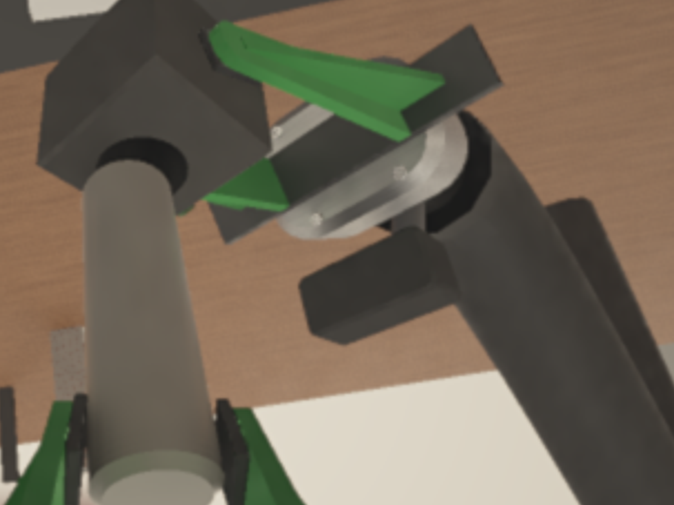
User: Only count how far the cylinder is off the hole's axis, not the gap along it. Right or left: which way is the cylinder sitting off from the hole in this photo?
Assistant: left

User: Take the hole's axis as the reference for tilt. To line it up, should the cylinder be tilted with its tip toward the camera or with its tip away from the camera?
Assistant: Tilt it 13.0° with its tip toward the camera.

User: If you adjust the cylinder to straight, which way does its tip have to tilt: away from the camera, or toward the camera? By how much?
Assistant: Toward the camera, 13.0 degrees

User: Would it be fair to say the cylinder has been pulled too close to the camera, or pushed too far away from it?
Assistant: pushed

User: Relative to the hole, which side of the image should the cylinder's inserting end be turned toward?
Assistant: Right

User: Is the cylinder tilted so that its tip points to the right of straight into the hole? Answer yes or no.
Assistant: no
